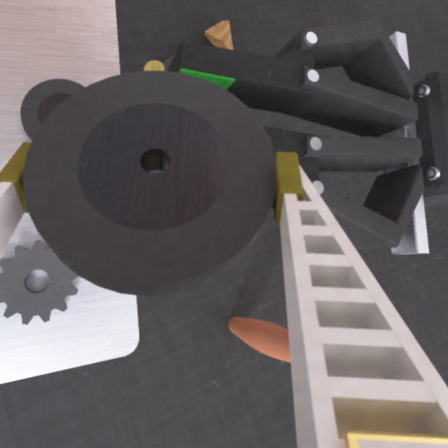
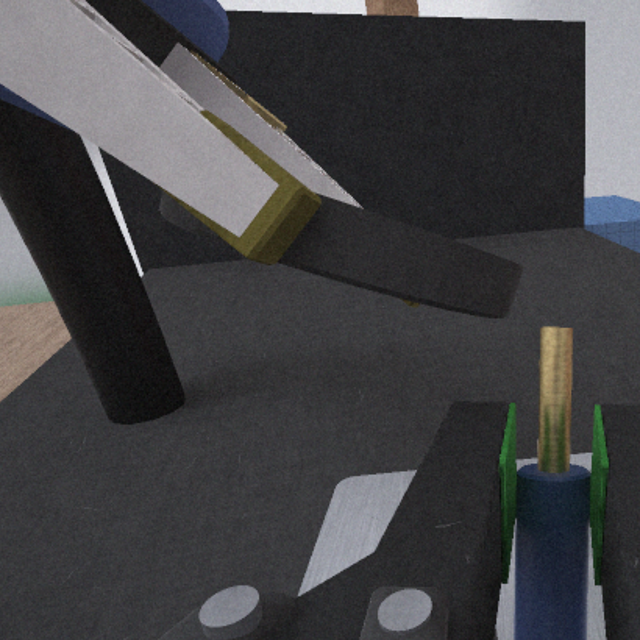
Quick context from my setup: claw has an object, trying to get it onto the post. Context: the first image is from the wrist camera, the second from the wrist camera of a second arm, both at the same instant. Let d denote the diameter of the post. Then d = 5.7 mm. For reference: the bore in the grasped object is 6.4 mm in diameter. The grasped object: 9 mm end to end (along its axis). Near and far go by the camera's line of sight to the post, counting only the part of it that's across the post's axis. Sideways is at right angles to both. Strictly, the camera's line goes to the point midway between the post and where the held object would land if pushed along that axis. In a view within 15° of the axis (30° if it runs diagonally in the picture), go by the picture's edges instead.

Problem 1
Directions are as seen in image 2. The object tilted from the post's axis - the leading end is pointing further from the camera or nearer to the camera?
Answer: Further
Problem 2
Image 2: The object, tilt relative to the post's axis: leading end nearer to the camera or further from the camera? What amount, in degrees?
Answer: Further, 9°
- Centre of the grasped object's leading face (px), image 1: (156, 181)
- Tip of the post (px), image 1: (154, 69)
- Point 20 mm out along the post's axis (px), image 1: (138, 27)
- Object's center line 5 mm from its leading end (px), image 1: (155, 170)
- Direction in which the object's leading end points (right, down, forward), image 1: [-0.10, 0.52, 0.85]
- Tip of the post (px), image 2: (556, 328)
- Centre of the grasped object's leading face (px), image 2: (353, 269)
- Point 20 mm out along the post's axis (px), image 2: (559, 212)
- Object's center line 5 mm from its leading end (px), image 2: (361, 240)
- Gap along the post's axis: 8.8 mm
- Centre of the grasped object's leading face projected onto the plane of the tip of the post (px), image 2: (353, 322)
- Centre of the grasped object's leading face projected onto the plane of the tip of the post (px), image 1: (162, 188)
